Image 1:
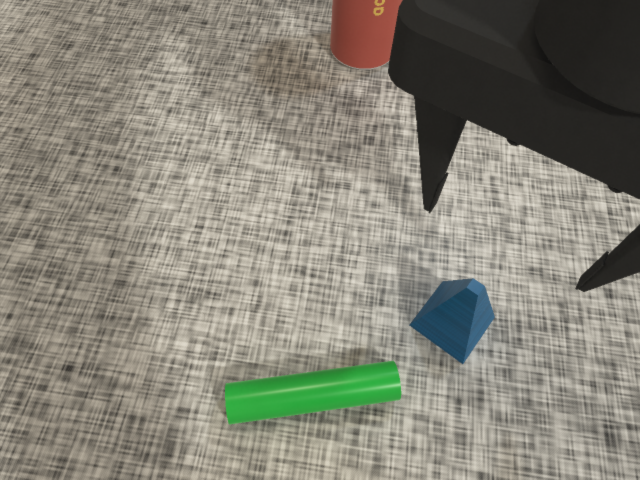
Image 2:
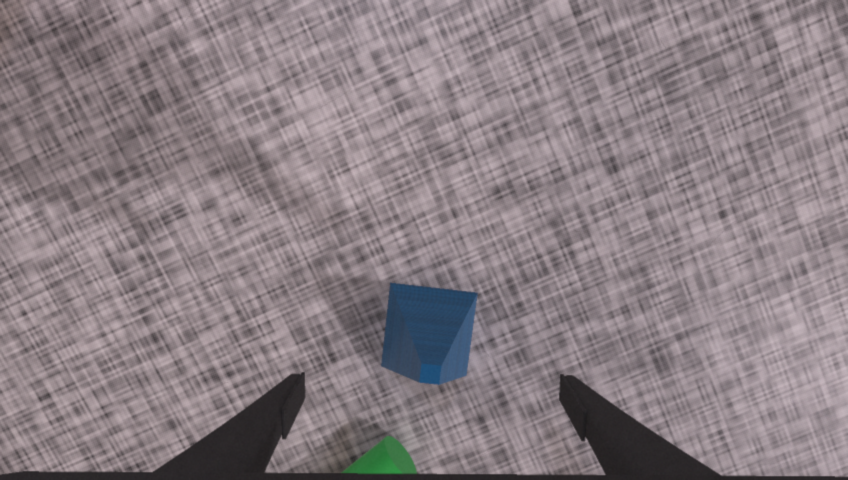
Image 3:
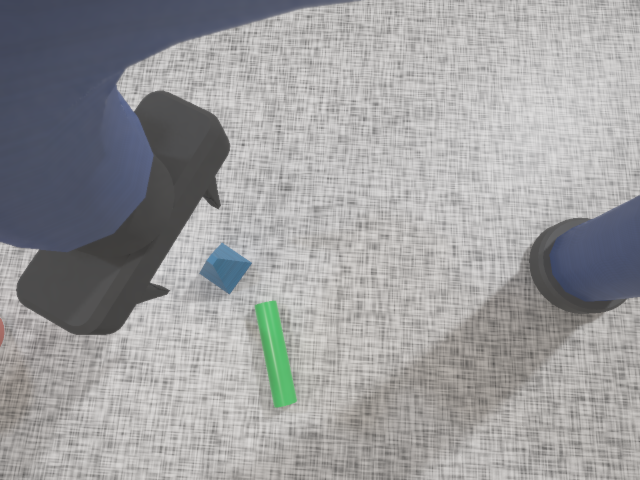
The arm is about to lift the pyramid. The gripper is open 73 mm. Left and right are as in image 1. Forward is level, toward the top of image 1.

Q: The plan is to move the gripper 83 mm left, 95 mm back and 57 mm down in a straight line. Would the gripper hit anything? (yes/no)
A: no
